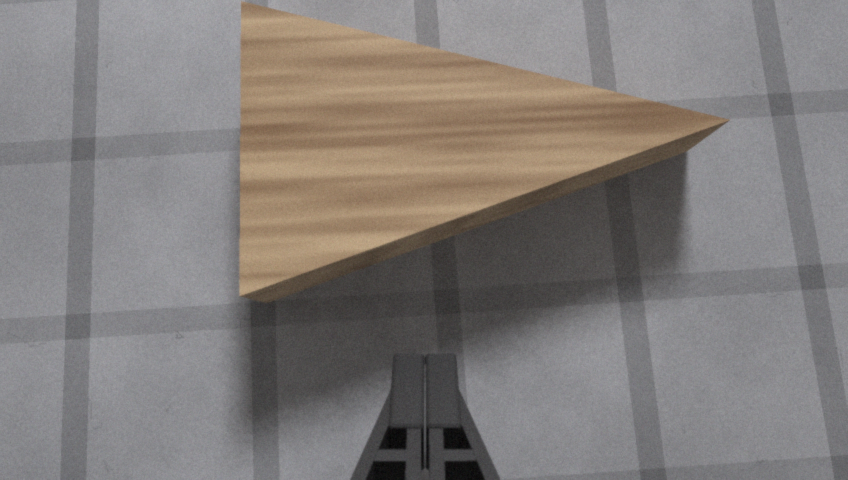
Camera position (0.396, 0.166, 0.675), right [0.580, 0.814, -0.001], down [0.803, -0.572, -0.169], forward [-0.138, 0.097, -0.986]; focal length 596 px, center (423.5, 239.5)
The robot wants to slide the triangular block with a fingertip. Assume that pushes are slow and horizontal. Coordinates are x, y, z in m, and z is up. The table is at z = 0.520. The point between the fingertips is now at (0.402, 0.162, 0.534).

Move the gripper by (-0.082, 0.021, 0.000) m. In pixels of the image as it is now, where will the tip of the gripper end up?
(304, 55)

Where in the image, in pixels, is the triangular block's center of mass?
(405, 150)

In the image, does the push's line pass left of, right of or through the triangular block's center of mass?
Left of it

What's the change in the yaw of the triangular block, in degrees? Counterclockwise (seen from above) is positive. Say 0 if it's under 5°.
-54

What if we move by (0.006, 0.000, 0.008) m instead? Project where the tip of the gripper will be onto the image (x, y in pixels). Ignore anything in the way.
(442, 401)

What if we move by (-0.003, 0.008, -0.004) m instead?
(445, 341)

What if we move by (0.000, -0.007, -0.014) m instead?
(402, 386)
